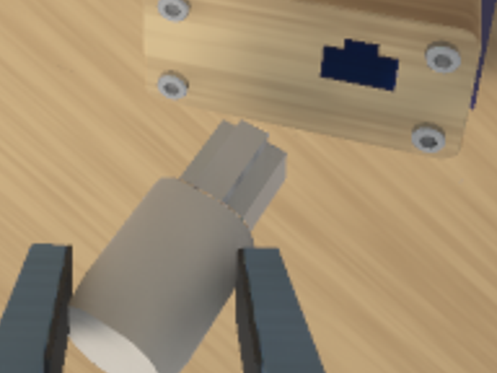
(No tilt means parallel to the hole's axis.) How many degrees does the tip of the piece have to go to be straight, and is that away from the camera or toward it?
6°, away from the camera
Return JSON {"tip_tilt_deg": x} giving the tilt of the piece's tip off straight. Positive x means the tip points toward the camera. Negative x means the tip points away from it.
{"tip_tilt_deg": 6}
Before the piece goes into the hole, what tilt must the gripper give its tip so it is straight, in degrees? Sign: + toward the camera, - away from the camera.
-6°
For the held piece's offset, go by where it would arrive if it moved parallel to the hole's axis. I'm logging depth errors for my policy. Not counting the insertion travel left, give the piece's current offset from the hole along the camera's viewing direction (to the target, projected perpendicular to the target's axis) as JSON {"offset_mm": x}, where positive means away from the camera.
{"offset_mm": 9.8}
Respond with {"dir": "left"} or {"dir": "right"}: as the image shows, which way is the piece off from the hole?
{"dir": "left"}
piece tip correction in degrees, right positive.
-18
